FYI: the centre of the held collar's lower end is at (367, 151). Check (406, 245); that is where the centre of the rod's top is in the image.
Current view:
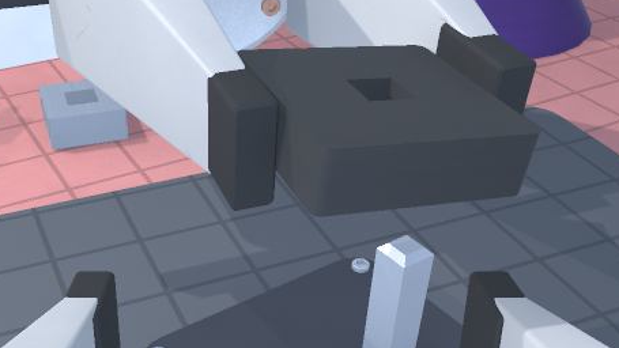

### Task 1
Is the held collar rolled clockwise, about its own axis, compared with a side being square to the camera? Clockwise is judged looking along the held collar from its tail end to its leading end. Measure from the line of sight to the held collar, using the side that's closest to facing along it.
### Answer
No
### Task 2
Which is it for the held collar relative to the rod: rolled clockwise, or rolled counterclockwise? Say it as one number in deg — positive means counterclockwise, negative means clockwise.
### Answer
-14
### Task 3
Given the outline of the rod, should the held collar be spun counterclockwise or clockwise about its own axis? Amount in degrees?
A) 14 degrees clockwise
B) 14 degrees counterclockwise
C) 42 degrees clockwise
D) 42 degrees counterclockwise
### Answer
B
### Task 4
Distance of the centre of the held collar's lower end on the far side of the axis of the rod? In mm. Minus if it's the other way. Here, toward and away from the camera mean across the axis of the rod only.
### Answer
-9.9
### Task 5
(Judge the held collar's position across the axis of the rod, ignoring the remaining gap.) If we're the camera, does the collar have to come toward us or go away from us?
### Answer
away from us
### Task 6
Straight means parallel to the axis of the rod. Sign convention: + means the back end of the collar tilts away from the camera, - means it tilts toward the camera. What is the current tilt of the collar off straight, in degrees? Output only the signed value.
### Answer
+4
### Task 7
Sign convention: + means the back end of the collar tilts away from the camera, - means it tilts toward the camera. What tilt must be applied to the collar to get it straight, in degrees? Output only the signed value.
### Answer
-4
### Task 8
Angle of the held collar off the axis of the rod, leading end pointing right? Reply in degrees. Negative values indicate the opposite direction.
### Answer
-5
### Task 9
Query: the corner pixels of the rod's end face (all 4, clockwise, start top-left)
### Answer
(388, 243), (407, 234), (424, 247), (405, 255)
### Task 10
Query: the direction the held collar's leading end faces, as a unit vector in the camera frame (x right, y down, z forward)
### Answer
[-0.10, 0.80, 0.60]
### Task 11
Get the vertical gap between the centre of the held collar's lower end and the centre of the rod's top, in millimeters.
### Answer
24.6
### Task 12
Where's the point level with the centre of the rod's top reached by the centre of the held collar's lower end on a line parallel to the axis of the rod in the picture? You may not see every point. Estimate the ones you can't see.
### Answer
(352, 269)
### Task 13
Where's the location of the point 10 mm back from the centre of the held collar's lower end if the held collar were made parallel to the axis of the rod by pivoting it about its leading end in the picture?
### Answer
(374, 94)
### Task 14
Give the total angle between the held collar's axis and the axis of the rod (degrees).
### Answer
6
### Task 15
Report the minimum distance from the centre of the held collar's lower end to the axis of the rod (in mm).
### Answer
13.5
